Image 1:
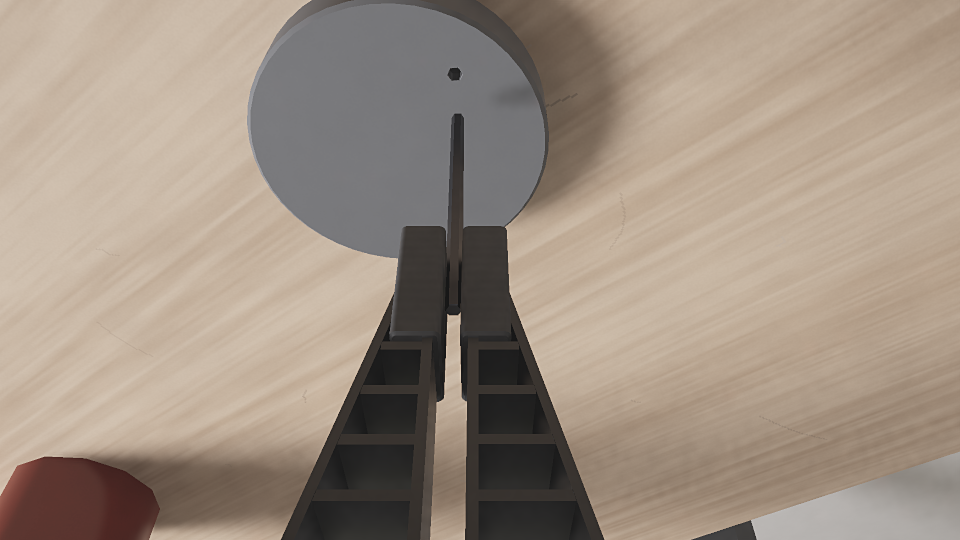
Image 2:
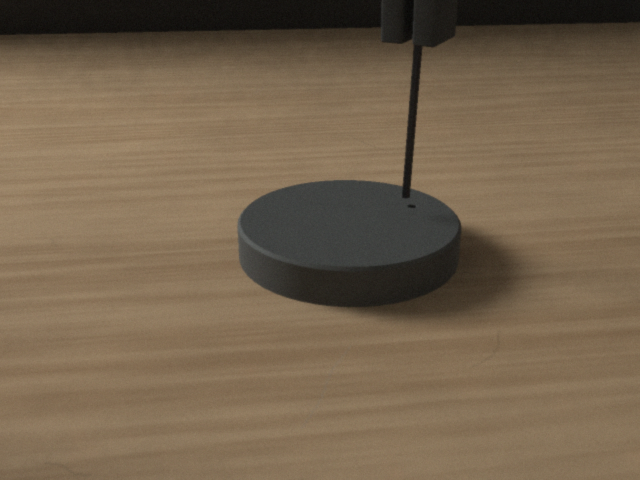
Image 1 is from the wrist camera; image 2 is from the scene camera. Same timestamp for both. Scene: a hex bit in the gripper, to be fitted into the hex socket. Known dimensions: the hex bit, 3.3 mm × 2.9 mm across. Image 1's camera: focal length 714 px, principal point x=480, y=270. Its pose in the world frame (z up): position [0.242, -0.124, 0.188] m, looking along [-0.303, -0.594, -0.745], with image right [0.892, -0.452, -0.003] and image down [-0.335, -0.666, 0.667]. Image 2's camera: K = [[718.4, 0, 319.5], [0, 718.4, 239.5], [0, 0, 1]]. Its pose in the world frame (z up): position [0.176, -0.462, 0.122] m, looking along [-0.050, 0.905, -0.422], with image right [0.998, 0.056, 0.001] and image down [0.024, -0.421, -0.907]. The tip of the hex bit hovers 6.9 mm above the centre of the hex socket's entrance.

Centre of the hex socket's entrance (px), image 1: x=455, y=74
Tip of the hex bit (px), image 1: x=457, y=117
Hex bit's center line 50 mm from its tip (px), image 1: x=455, y=234
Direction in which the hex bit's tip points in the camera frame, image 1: [-0.01, -0.65, 0.76]
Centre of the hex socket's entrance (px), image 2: x=412, y=206
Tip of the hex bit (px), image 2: x=405, y=197
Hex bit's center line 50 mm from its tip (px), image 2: x=416, y=64
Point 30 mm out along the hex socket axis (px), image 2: x=416, y=132
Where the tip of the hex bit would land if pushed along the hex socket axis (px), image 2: x=404, y=214
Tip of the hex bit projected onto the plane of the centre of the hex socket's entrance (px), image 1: x=458, y=104
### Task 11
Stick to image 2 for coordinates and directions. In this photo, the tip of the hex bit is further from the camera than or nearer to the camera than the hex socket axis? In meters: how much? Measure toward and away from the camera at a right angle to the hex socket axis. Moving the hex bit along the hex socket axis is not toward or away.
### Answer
Nearer, 0.0084 m
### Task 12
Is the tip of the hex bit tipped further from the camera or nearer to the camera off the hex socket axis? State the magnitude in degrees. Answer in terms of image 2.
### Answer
Nearer, 1.1°
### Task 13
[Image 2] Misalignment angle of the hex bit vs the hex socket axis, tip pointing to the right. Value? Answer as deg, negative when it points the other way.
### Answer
-1.4
